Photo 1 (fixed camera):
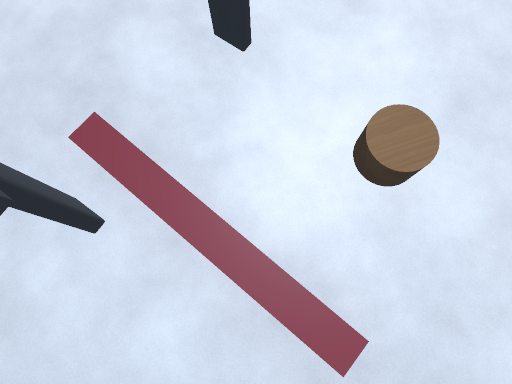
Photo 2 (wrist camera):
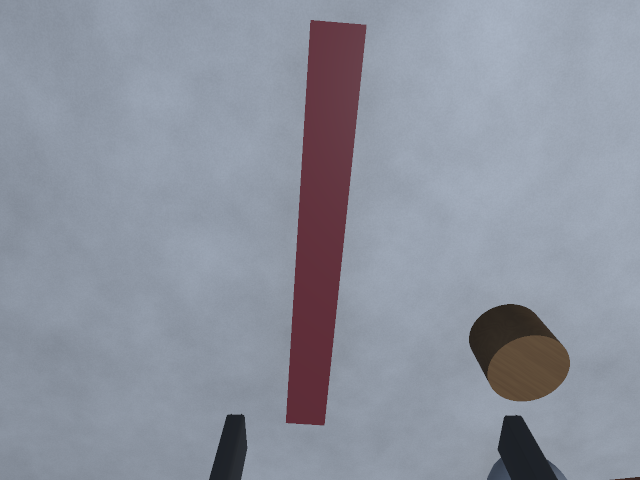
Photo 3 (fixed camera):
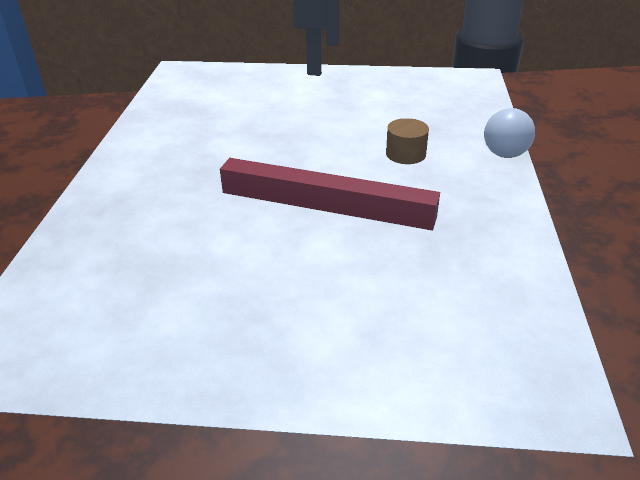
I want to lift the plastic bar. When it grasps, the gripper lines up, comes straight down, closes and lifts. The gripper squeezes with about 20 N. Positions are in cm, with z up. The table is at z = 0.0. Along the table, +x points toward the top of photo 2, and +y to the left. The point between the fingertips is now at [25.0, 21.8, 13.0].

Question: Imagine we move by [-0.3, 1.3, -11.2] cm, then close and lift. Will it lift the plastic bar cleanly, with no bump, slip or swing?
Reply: Yes
